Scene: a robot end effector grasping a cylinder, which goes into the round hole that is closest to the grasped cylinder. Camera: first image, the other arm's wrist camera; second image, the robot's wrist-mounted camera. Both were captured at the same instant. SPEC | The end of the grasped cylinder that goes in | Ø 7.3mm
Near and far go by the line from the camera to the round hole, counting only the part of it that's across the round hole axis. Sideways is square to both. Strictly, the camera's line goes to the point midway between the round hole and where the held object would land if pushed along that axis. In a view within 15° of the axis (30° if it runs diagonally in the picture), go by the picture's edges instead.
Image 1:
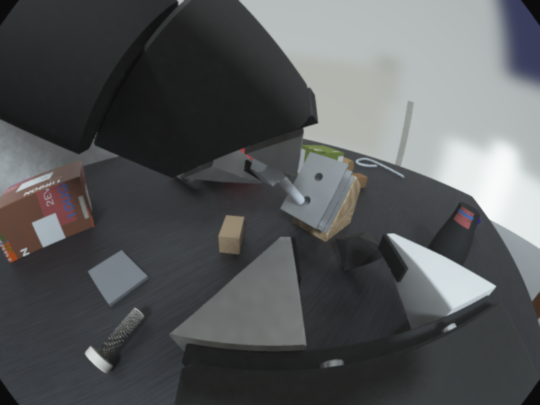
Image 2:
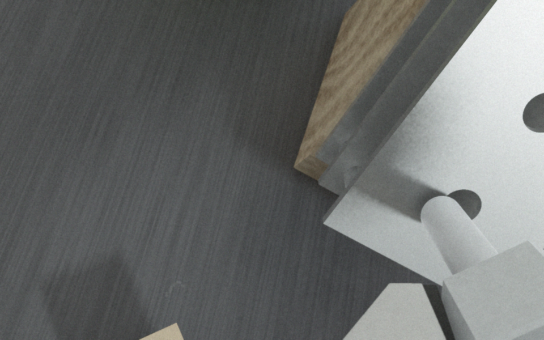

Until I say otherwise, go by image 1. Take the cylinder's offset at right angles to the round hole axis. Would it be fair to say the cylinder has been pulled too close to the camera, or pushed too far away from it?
pushed
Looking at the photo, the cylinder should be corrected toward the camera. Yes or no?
Yes
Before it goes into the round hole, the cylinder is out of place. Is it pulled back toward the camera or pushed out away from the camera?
Pushed out
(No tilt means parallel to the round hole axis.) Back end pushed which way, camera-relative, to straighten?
Toward the camera.
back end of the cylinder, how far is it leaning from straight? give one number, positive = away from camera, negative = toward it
+9°
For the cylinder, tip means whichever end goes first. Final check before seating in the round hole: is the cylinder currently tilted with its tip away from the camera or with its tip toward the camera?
It is tilted with its tip 9° toward the camera.
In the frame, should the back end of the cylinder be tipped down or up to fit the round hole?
down
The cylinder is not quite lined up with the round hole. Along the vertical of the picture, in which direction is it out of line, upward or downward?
Downward
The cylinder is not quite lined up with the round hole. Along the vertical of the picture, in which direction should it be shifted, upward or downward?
Upward
